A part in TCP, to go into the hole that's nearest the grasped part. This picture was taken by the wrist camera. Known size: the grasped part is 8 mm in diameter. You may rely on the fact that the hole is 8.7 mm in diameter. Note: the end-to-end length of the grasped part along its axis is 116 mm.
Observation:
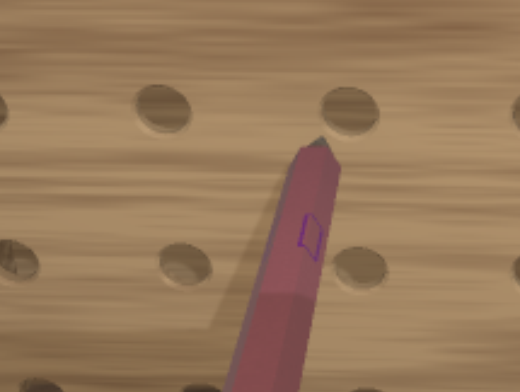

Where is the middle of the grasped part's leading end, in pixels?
[322, 138]

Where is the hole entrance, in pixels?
[348, 114]

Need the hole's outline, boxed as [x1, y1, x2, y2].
[321, 90, 375, 138]

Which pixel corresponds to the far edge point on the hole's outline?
[341, 137]

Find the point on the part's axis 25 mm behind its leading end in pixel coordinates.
[303, 215]

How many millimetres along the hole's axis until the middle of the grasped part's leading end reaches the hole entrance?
0.2 mm

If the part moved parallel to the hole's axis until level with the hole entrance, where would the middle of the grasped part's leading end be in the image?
[322, 137]

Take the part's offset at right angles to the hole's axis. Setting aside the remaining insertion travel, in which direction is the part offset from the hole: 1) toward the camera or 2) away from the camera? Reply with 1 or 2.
2

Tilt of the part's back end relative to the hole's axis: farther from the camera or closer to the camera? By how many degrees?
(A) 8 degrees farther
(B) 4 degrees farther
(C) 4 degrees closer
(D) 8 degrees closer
D

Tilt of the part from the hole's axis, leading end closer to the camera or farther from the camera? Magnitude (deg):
8 degrees farther

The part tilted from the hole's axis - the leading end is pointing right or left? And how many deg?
2 degrees left

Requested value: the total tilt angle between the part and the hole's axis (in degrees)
8
